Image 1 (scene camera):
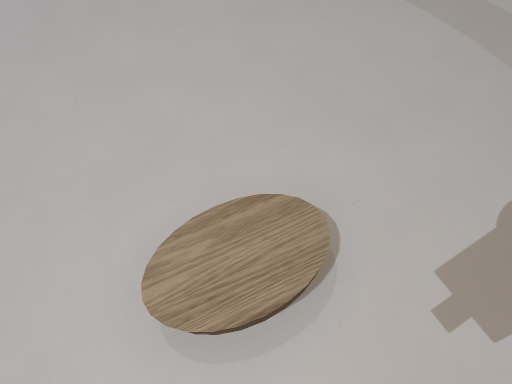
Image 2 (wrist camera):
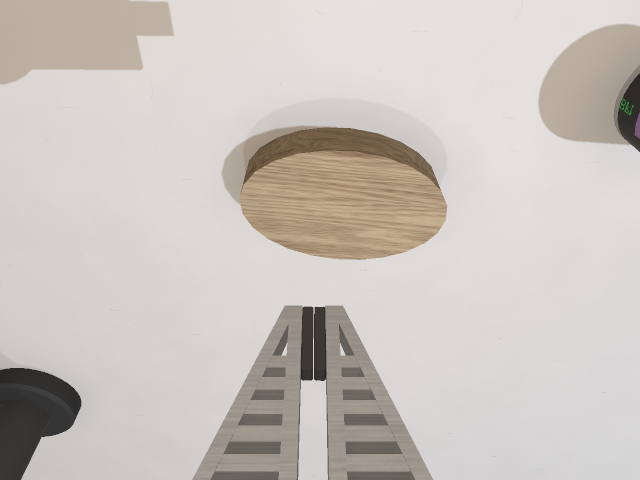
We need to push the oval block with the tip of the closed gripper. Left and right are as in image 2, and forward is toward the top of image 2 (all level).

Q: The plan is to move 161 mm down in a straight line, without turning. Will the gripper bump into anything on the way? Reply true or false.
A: false
